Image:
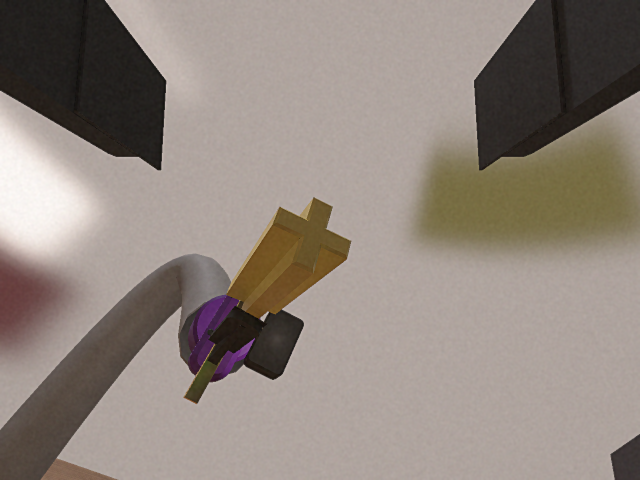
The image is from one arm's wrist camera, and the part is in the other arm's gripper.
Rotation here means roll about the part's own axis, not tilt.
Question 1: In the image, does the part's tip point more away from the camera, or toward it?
toward
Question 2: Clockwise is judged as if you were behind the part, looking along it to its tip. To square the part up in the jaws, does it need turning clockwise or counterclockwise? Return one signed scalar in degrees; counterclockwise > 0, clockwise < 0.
8
